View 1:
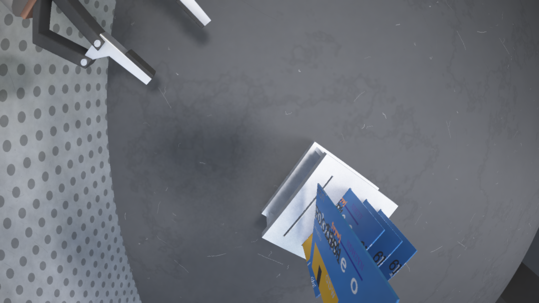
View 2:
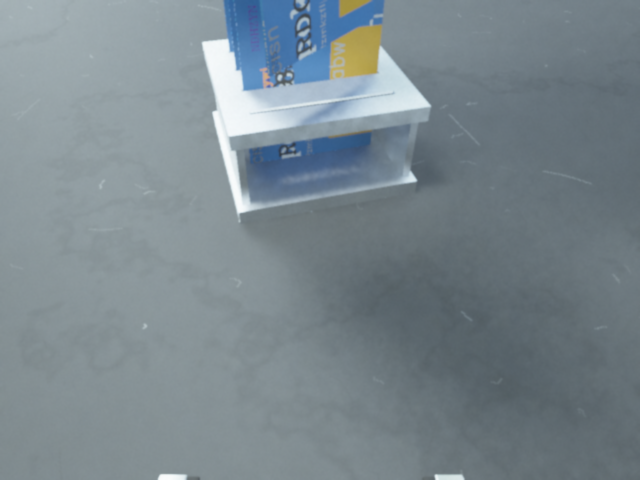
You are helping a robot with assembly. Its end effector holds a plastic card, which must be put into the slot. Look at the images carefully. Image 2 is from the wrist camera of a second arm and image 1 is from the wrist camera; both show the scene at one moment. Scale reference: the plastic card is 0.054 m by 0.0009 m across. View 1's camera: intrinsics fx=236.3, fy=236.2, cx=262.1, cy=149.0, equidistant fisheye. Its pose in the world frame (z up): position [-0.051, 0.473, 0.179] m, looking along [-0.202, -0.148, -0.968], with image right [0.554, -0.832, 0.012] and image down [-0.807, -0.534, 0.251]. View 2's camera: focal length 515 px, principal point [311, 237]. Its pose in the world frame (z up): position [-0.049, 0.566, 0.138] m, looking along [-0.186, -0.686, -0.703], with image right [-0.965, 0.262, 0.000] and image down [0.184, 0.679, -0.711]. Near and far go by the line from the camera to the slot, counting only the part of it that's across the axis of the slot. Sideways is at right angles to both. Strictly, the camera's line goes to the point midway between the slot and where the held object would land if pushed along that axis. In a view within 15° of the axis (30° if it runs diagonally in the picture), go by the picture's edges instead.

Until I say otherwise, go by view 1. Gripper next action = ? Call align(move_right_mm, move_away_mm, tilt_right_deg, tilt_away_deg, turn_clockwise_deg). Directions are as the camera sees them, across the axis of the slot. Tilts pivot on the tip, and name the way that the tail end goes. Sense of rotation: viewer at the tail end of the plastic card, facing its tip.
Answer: align(0.0, 0.0, -2, 1, 34)
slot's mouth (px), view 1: [307, 208]
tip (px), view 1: [314, 225]
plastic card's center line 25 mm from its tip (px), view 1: [325, 249]
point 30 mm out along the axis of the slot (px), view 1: [317, 233]
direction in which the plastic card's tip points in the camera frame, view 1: [-0.03, -0.22, 0.98]
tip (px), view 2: [324, 45]
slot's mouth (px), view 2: [323, 102]
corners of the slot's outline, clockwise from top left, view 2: [253, 111], [389, 92], [390, 93], [253, 113]
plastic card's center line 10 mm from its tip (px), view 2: [324, 15]
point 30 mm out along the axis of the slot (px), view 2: [325, 19]
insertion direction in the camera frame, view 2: [0.00, 0.71, 0.70]
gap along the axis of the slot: 21.4 mm
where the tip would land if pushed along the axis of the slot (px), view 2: [323, 102]
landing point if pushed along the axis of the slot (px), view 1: [307, 208]
